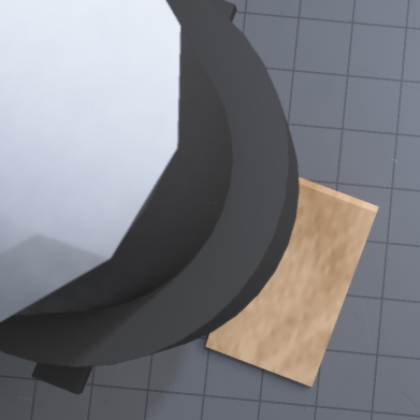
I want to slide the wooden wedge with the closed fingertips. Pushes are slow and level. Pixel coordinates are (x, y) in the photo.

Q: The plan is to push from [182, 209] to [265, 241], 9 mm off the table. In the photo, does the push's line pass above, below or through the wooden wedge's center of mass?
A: Through it

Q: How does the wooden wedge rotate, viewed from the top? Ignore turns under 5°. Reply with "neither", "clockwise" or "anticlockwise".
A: neither
